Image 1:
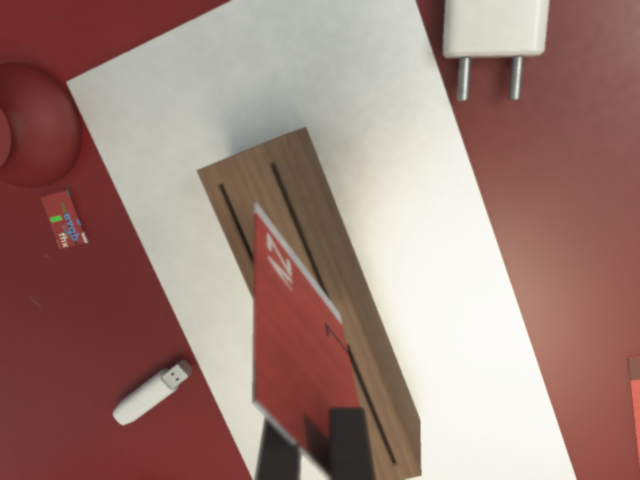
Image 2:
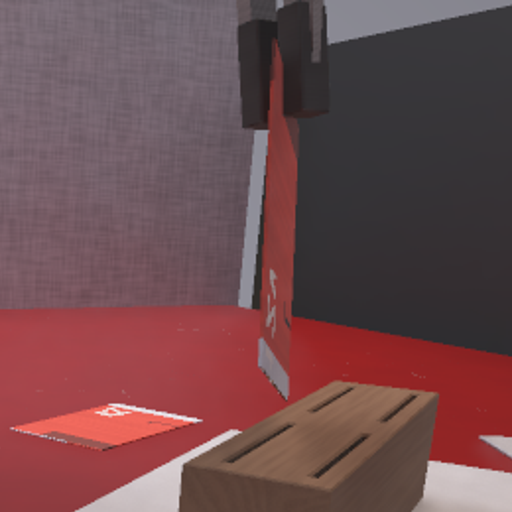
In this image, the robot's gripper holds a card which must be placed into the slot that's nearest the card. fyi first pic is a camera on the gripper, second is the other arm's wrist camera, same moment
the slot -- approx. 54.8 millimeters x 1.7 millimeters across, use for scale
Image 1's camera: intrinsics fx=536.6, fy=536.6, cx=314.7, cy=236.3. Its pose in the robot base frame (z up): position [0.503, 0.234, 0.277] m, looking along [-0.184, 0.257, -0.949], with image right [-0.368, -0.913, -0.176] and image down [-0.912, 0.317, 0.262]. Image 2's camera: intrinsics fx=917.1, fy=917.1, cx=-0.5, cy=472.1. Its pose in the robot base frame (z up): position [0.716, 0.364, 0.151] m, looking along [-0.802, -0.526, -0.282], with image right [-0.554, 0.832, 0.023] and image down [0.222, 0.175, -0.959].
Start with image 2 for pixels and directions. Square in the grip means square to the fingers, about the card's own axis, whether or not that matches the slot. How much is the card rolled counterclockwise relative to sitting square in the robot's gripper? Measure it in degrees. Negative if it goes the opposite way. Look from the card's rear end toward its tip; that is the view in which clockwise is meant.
+31.2
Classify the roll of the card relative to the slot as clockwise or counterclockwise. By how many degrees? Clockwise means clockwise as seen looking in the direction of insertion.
Counterclockwise, 8.7°
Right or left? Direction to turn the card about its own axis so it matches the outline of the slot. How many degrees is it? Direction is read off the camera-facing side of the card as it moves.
Left, 8.7°
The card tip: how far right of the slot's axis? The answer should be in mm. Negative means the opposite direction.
+1.6
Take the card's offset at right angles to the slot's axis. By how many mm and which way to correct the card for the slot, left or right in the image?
1.6 mm left
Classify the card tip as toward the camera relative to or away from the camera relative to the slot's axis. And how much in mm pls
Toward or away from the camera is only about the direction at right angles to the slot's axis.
Away, 6.4 mm
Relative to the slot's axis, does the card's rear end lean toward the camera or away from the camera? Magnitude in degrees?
Away, 20.2°
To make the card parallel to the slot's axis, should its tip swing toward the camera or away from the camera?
Away
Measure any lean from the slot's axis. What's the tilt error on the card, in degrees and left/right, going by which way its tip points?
3.5° right
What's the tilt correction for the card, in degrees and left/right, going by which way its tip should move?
3.5° left
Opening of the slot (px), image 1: [300, 233]
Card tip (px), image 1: [299, 261]
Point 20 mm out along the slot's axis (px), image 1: [287, 249]
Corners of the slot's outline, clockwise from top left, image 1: [270, 166], [274, 165], [328, 297], [324, 299]
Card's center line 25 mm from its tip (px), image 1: [305, 304]
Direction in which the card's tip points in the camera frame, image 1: [-0.09, -0.48, 0.87]
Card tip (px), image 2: [274, 385]
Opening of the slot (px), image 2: [262, 440]
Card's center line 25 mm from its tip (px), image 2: [278, 297]
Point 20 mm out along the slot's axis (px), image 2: [270, 369]
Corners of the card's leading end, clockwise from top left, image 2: [258, 367], [262, 367], [287, 400], [284, 400]
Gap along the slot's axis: 14.4 mm
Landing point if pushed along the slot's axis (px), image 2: [268, 435]
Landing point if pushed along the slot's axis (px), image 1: [307, 249]
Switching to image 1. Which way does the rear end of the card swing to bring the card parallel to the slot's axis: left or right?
Left
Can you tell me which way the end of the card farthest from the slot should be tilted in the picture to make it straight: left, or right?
Left
